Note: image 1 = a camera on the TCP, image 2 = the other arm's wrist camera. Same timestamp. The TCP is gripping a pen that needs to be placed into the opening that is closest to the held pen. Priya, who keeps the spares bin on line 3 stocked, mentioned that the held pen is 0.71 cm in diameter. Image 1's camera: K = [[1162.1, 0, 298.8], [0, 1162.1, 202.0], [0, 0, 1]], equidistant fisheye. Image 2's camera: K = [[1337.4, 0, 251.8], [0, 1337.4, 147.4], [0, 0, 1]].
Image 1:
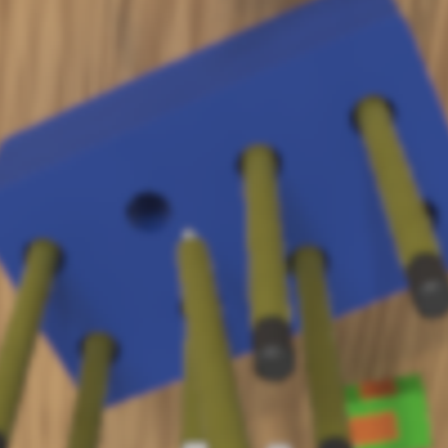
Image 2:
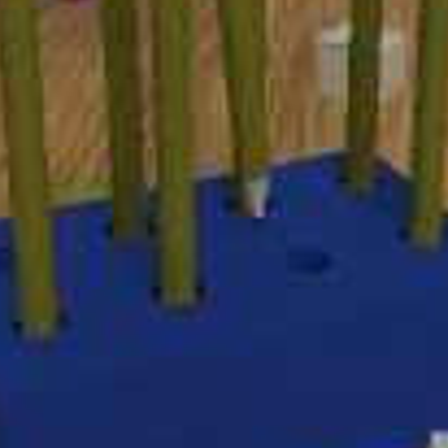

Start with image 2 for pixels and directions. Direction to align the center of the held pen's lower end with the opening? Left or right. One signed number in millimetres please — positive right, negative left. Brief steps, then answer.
Leading end at [260, 229], opening at [305, 261]
Gap along the axis ≈ 6.8 mm
Pushed straight in, it lands at [260, 259]
Its miss has a component of 45.7 px left
Scale that way ≈ 4.89 px/mm
Offset = 45.7 / 4.89 = 9.3 mm
Final answer: 9.3

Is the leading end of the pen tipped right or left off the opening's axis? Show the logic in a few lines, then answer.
Leading end at [260, 229]
30 mm back along its center line: [246, 97]
If it were straight, that would be at [260, 92]
The difference has a component of 14.0 px left
At about 5.18 px/mm, that's 14.0 / 5.18 = 2.7 mm
Its rear end leans asin(2.7 / 30) = 5° that way, so its leading end points right
Final answer: right

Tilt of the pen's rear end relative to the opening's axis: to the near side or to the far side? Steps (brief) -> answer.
Leading end at [260, 229]
30 mm back along its center line: [246, 97]
If it were straight, that would be at [260, 92]
The difference has a component of 4.1 px to the near side
At about 1.96 px/mm, that's 4.1 / 1.96 = 2.1 mm
Its rear end leans asin(2.1 / 30) = 4° that way, so its leading end points to the far side
Final answer: near side

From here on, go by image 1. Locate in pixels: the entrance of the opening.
[148, 212]

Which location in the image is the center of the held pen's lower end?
[188, 228]

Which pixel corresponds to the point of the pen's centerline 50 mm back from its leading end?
[206, 328]

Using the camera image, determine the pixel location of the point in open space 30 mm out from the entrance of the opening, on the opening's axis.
[140, 273]

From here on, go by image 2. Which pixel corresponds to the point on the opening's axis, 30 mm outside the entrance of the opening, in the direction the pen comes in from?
[308, 126]

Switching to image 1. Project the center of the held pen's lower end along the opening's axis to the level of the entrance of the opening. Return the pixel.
[189, 215]

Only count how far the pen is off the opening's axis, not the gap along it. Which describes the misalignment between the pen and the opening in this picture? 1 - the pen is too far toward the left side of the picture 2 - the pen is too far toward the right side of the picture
2

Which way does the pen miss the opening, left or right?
right
